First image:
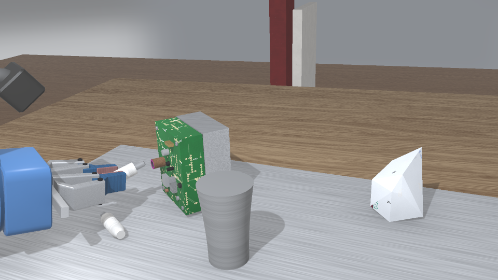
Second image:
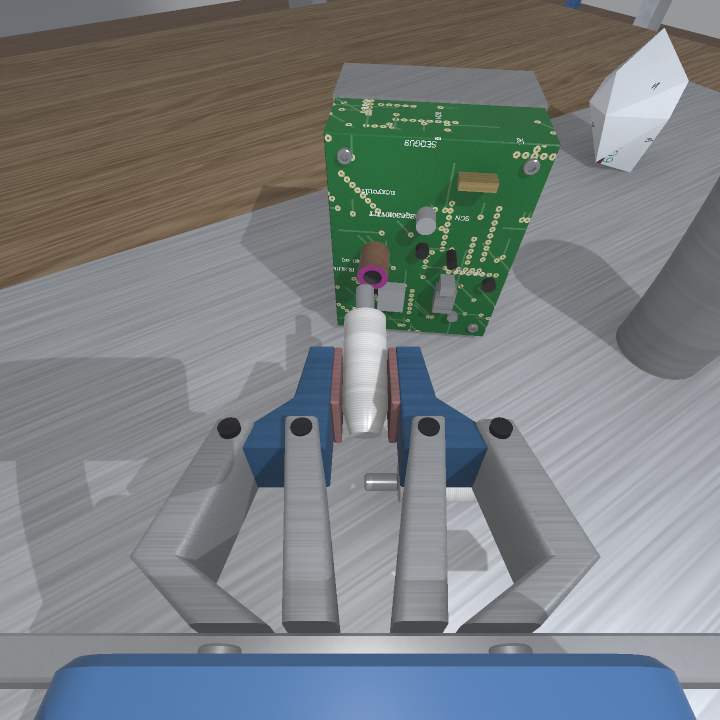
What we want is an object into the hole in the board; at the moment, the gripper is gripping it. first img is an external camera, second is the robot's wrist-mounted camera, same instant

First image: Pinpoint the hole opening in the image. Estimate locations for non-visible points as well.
(152, 164)

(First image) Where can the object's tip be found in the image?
(144, 163)

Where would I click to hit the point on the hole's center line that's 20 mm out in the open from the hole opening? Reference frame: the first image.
(132, 169)

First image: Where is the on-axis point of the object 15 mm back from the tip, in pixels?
(130, 170)

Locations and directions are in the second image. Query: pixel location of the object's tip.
(365, 287)

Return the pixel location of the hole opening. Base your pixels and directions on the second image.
(372, 277)

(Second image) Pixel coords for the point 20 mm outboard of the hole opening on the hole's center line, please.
(366, 324)

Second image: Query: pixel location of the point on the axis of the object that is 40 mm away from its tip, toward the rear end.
(365, 414)

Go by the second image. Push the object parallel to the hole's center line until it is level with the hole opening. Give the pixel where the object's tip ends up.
(367, 271)

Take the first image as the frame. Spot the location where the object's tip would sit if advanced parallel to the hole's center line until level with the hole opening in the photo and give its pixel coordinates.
(151, 161)

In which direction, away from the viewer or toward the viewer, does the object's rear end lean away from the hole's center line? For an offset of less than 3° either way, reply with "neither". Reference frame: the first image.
neither

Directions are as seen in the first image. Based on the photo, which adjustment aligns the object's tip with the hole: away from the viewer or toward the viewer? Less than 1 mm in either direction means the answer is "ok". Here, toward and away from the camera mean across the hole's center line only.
ok

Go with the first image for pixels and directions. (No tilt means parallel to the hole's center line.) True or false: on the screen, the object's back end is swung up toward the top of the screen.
False

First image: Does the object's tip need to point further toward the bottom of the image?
Yes

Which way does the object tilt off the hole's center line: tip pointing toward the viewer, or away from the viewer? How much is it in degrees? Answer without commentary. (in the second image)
Toward, 12°

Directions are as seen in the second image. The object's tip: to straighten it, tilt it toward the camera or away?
Away, by 12°.

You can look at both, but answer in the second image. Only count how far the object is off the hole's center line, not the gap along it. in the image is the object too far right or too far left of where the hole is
too far left

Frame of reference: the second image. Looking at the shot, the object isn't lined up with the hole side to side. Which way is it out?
Left
